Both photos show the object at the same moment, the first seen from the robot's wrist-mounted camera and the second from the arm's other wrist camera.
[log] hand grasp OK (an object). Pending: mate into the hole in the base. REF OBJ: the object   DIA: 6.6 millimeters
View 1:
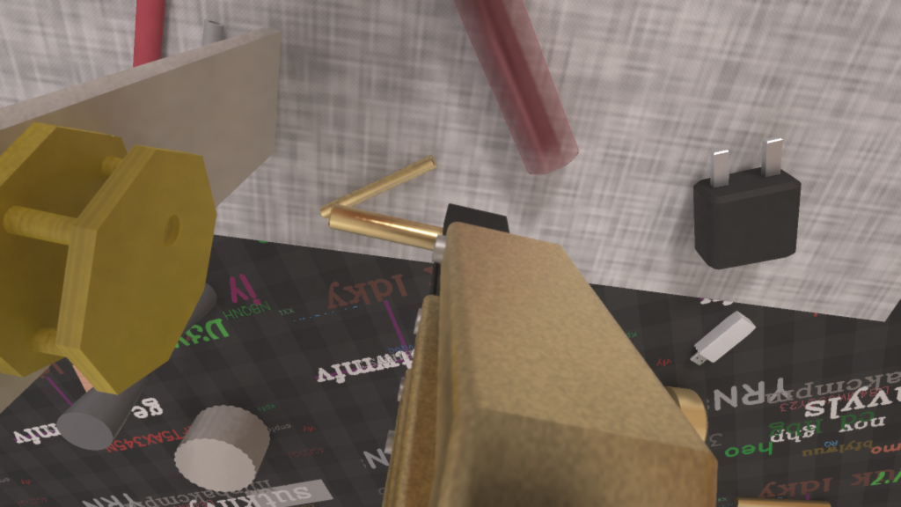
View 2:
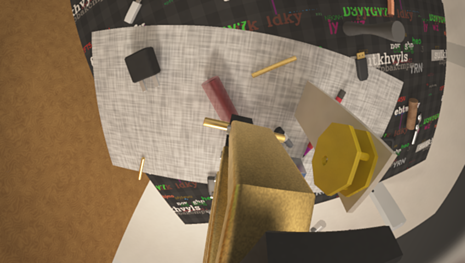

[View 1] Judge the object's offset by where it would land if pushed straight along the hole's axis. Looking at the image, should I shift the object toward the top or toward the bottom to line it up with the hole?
Shift it toward the bottom of the image.

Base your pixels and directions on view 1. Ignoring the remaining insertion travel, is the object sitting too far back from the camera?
Yes.

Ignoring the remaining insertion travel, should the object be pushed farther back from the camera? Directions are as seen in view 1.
No.
